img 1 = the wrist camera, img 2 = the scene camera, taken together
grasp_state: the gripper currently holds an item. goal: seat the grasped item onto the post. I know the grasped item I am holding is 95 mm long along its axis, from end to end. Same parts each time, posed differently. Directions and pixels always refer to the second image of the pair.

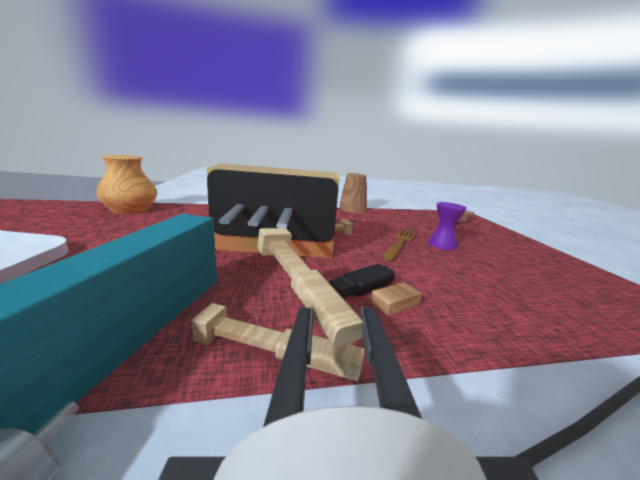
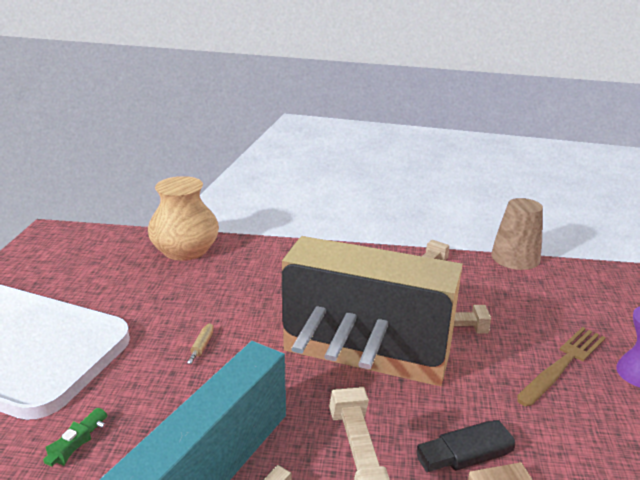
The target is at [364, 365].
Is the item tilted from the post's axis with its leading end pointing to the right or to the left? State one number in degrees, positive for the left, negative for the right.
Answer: +31.2
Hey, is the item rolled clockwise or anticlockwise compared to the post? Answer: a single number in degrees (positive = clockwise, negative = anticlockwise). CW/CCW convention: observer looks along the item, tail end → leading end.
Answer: +6.2
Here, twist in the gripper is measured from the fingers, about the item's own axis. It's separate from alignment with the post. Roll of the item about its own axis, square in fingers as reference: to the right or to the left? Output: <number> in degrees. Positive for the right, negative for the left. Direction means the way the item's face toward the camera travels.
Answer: +13.4
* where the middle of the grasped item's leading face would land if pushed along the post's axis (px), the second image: [361, 363]
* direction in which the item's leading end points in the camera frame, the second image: [-0.20, -0.58, 0.79]

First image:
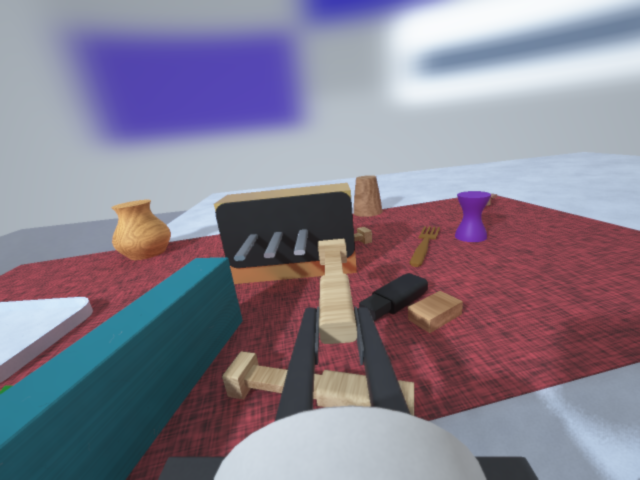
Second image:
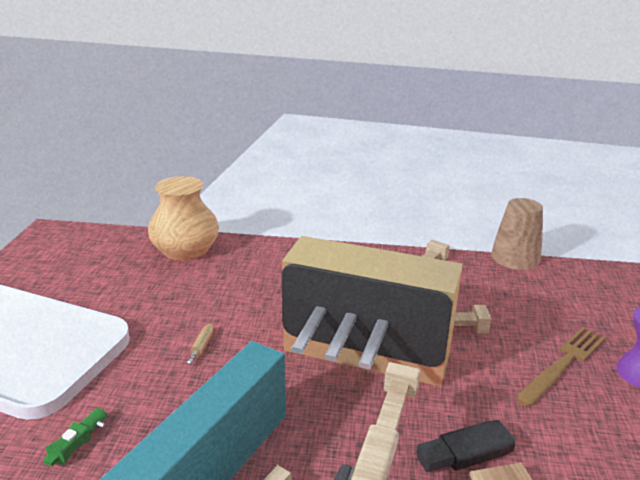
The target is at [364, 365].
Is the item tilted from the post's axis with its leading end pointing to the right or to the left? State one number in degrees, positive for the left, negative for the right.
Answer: 0.0
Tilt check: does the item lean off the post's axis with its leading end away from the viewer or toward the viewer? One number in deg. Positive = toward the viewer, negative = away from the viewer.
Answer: 0.0
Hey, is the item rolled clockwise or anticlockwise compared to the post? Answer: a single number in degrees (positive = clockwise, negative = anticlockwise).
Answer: -0.2
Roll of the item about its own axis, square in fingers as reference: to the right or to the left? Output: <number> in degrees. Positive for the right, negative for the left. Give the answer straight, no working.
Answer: -5.9
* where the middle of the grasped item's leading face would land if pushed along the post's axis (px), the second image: [403, 374]
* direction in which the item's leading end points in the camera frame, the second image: [0.32, -0.46, 0.83]

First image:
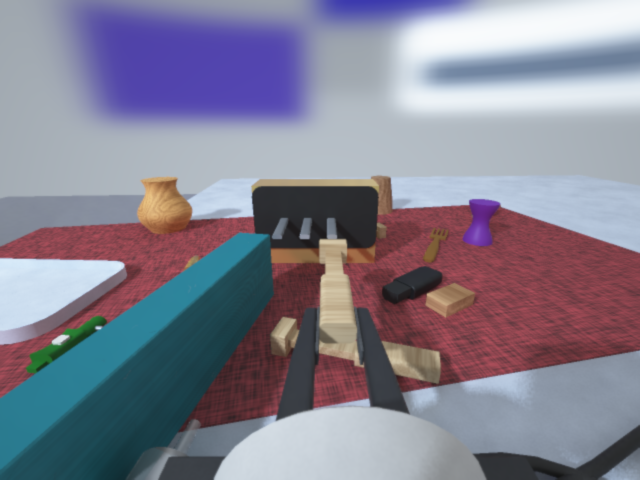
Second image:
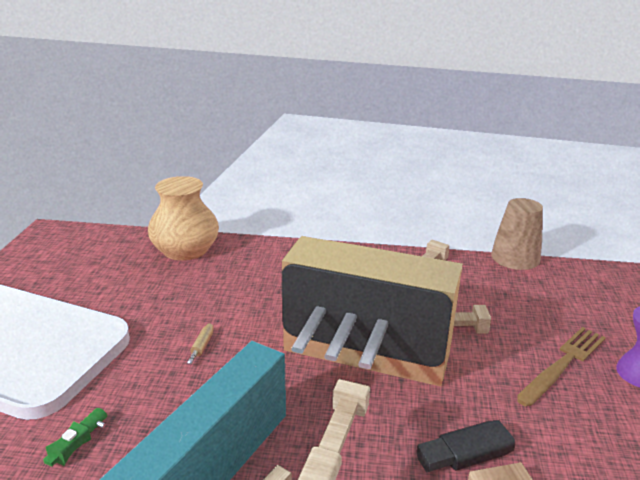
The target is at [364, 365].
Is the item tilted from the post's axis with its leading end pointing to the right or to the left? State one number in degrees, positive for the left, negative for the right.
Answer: 0.0
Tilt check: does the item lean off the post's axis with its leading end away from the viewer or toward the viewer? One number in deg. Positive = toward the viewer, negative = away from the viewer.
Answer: 0.0
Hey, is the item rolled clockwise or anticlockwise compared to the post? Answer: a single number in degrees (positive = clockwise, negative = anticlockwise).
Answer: 0.0
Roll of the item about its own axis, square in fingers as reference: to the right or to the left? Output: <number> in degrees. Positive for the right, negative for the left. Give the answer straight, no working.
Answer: 0.0
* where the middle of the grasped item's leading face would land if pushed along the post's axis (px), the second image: [364, 365]
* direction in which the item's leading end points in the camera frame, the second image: [0.32, -0.46, 0.83]

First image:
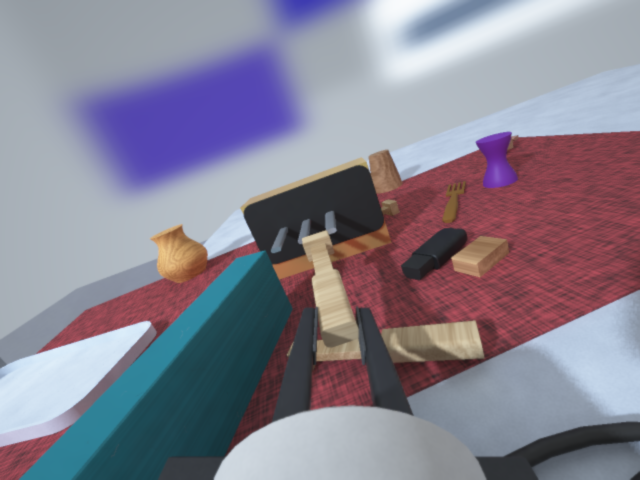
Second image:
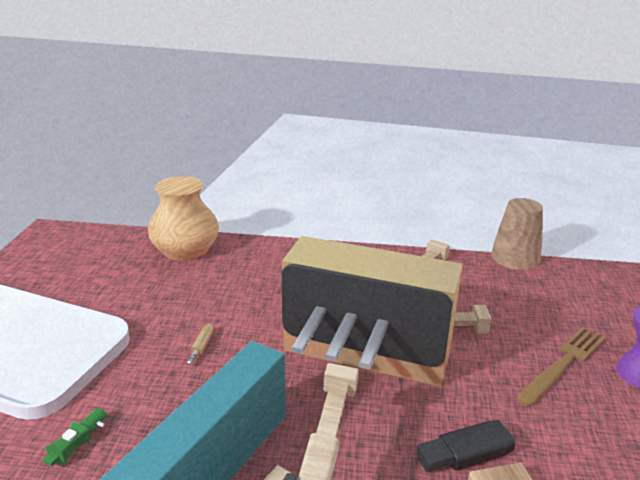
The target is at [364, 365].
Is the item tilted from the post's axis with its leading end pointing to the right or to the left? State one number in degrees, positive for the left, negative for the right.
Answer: +7.2
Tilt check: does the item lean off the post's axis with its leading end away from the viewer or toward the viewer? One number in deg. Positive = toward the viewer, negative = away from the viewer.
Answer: +4.0
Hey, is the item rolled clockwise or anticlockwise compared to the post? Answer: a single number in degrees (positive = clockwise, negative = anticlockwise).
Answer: +3.0
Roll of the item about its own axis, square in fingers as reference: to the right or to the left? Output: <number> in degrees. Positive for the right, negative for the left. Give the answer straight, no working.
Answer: -16.7
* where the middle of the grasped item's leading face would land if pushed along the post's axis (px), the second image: [347, 364]
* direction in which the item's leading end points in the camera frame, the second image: [0.22, -0.56, 0.80]

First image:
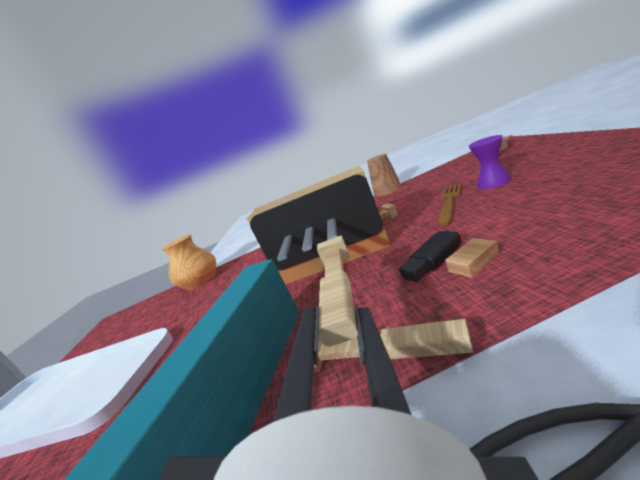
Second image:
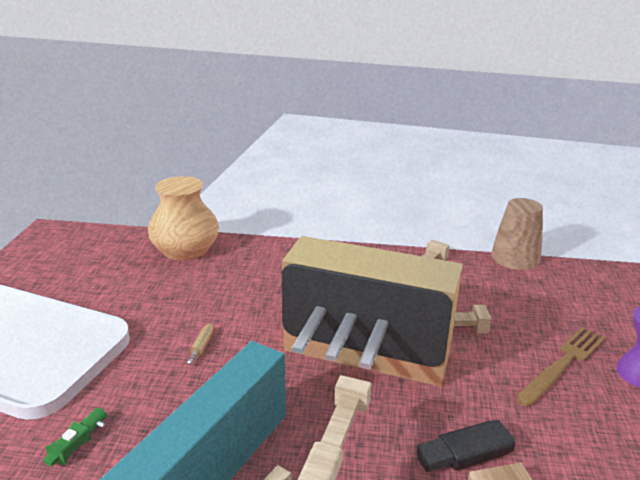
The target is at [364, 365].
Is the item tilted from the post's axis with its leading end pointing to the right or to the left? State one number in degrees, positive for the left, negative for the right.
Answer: -0.1
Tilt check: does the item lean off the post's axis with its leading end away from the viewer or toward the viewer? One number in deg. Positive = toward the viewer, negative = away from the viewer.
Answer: 0.0
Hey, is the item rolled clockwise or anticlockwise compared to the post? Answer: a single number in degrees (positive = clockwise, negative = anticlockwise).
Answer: 0.0
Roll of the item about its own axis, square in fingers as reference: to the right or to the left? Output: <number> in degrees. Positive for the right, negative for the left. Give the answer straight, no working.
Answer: -22.2
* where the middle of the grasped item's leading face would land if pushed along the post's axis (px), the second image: [364, 365]
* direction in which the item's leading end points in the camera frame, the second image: [0.32, -0.46, 0.83]

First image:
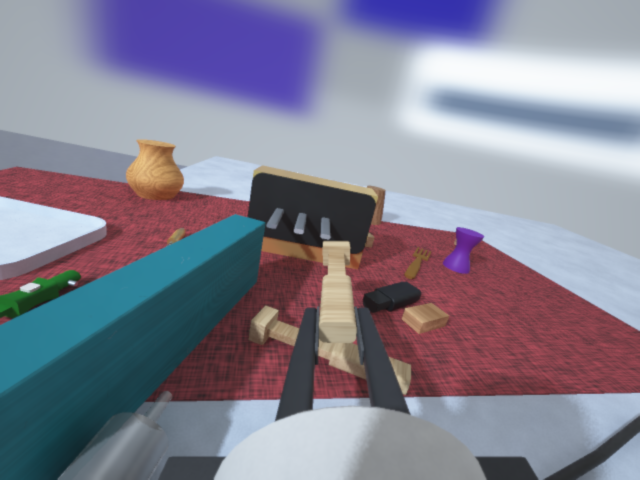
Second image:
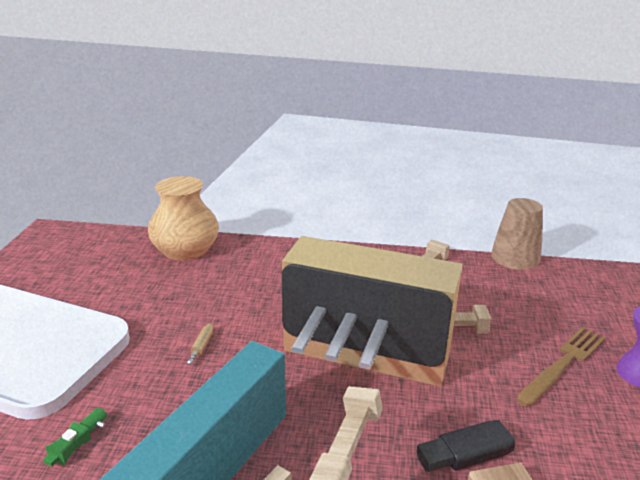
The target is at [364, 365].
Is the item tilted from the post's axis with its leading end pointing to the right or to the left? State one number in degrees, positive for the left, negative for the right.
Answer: -2.0
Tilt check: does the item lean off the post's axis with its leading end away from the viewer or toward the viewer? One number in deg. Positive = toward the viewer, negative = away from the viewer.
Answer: -0.4
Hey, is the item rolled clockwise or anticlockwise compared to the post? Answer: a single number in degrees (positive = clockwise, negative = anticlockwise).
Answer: -11.9
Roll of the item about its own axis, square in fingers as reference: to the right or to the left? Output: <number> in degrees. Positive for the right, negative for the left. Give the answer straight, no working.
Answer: 0.0
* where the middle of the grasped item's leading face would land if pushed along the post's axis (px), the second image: [377, 367]
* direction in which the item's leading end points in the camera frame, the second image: [0.35, -0.44, 0.83]
